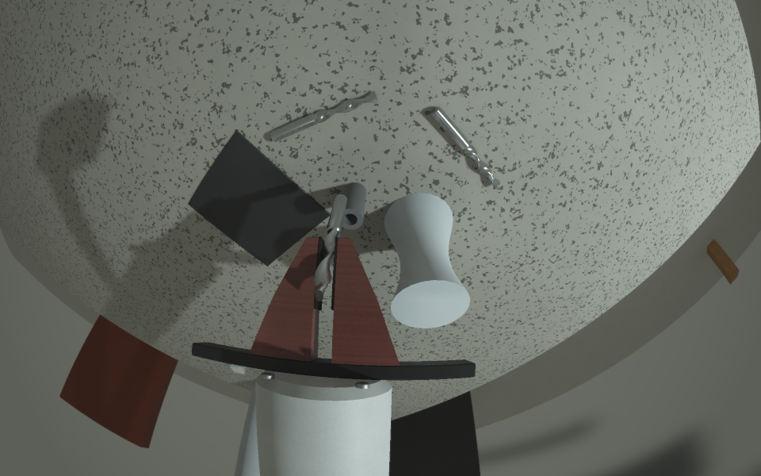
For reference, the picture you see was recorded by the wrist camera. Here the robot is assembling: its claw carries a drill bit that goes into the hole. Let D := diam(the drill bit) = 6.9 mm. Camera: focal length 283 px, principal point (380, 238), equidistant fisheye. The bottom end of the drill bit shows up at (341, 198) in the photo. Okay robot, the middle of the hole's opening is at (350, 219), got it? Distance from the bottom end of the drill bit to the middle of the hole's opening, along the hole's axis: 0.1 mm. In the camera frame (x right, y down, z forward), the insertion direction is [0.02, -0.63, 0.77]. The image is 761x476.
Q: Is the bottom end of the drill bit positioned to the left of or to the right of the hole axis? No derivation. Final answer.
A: Left
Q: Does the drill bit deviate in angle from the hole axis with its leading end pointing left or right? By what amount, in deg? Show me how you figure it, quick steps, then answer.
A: Leading end at (341, 198)
50 mm back along its center line: (326, 263)
If it were straight, that would be at (326, 263)
The difference has a component of 0.0 px right
At about 2.45 px/mm, that's 0.0 / 2.45 = 0.0 mm
Its rear end leans asin(0.0 / 50) = 0° that way
Answer: 0°
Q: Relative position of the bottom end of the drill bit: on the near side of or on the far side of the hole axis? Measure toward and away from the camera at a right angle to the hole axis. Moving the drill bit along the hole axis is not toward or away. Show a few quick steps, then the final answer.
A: Leading end at (341, 198), hole at (350, 219)
Gap along the axis ≈ 0.1 mm
Pushed straight in, it lands at (341, 198)
Its miss has a component of 18.6 px to the near side
Scale that way ≈ 1.48 px/mm
Offset = 18.6 / 1.48 = 12.6 mm
Answer: Near side
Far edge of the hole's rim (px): (349, 225)
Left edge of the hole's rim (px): (343, 218)
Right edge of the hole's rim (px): (357, 220)
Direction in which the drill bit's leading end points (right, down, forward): [0.02, -0.63, 0.77]
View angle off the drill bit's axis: 33°
